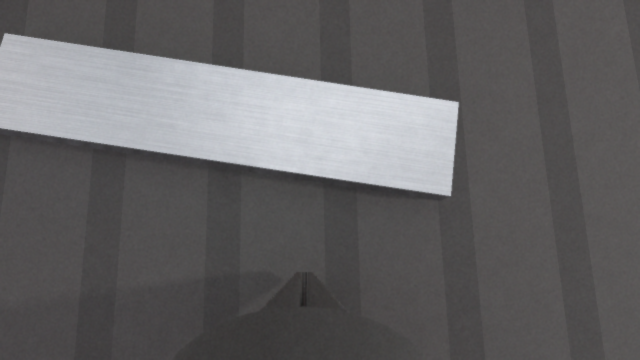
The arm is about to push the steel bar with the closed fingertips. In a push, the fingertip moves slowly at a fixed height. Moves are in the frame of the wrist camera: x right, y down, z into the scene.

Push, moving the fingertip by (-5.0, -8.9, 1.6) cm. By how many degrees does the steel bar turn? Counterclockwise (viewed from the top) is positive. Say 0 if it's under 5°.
0
